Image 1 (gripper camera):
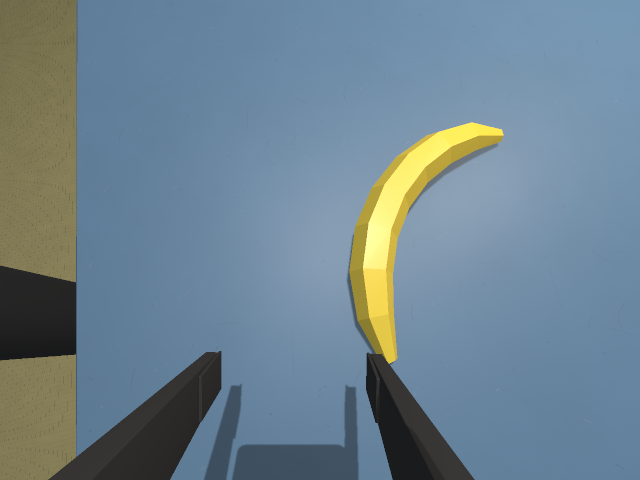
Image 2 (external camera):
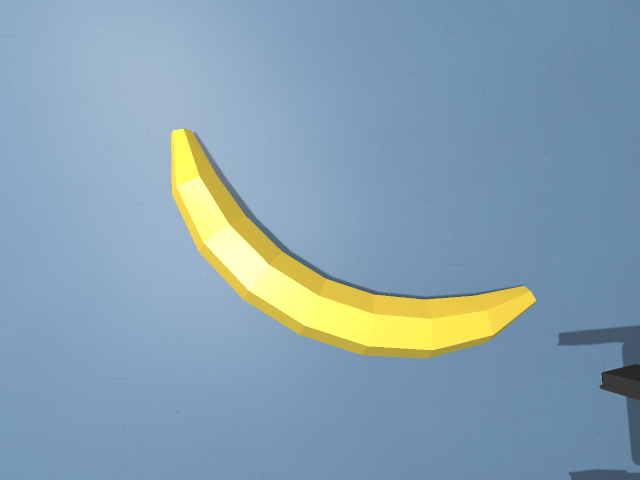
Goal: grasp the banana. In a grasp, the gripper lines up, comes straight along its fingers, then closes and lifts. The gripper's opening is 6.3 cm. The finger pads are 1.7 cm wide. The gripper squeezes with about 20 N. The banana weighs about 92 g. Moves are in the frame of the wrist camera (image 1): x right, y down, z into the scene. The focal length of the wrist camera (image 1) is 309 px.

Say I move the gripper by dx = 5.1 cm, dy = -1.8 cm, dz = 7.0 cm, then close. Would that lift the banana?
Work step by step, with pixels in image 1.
Open fingertips: [332, 298] and [427, 299]
Their height above the table: 0.7 cm
Way in: clear.
The fingers overlap it by 1.7 cm from their tips.
Width at the pads: 2.7 cm
Once gripped, the pads press on it about 5° from head-on.
Weight: about 92 g
Center of mass: [405, 206]
The pads can hold that.
Answer: Yes
